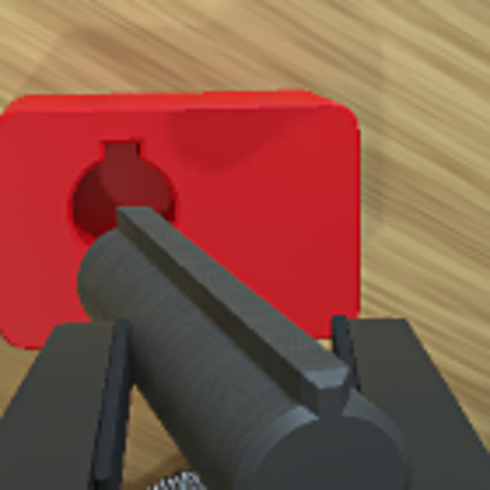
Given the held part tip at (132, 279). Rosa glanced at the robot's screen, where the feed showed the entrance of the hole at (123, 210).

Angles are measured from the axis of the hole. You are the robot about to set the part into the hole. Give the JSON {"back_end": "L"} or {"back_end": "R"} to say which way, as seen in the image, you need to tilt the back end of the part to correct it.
{"back_end": "L"}
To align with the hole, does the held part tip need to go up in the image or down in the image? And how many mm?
Up, 3.0 mm
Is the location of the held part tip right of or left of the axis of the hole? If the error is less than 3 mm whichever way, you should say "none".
none
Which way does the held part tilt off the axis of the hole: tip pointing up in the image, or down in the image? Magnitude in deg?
Up, 1 deg
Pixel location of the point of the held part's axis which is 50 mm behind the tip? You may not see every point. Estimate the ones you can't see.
(229, 386)
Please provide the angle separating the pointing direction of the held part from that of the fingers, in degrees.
22 deg
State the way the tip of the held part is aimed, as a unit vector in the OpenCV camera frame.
[-0.27, 0.02, 0.96]
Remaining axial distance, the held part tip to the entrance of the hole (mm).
Can't tell exactly when looking along the axis: roughly 40 to 64 mm. A look from the side would help.
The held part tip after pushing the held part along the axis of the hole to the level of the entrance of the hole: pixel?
(123, 226)
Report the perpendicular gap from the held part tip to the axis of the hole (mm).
3.0 mm
